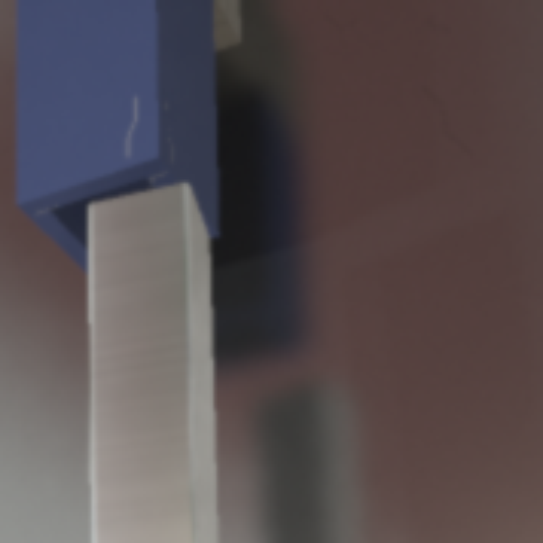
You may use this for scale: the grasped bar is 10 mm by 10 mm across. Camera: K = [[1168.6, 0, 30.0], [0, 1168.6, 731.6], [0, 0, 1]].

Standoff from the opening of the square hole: 6 mm
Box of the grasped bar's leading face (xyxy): [86, 181, 210, 260]
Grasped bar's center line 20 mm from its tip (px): (153, 413)
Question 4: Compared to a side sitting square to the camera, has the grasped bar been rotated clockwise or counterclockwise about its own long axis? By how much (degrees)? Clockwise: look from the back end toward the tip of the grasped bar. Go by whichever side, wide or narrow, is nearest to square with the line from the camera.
14 degrees counterclockwise
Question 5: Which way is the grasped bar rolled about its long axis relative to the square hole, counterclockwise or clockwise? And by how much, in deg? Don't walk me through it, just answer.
10 degrees clockwise
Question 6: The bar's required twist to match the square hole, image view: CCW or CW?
CCW
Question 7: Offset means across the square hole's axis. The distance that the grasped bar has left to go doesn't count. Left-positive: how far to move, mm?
3 mm
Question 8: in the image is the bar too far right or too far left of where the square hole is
too far right
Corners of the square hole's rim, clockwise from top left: (48, 210), (146, 177), (189, 231), (96, 258)
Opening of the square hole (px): (120, 220)
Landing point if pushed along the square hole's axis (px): (149, 164)
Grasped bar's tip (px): (149, 223)
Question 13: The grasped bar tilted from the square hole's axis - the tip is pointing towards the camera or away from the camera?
Away
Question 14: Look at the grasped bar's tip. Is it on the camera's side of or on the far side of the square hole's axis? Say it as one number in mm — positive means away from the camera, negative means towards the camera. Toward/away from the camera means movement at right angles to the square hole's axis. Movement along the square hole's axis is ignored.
-10
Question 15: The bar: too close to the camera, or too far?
Too close
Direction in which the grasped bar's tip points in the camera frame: [0.00, -0.98, 0.18]
